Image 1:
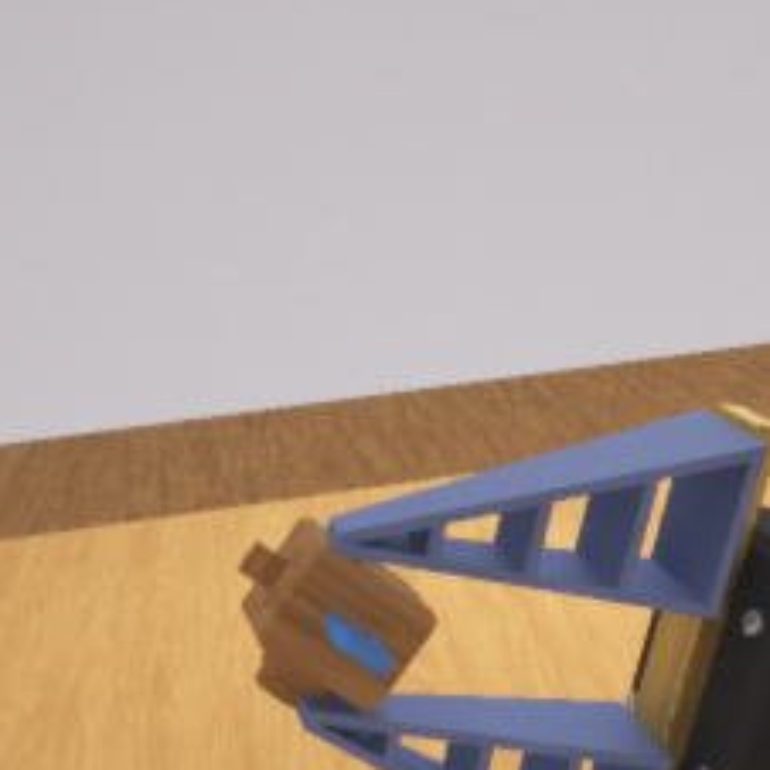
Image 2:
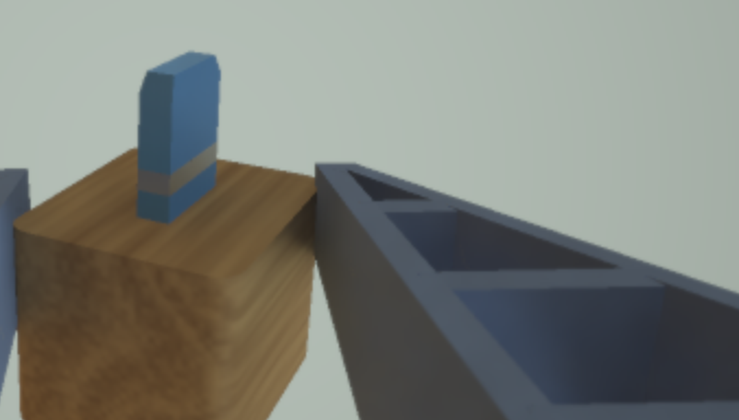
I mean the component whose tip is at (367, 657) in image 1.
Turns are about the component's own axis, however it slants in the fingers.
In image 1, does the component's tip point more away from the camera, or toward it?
toward
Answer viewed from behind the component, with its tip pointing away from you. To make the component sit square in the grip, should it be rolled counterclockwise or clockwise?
clockwise
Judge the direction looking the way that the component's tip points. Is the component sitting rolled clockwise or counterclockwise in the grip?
counterclockwise
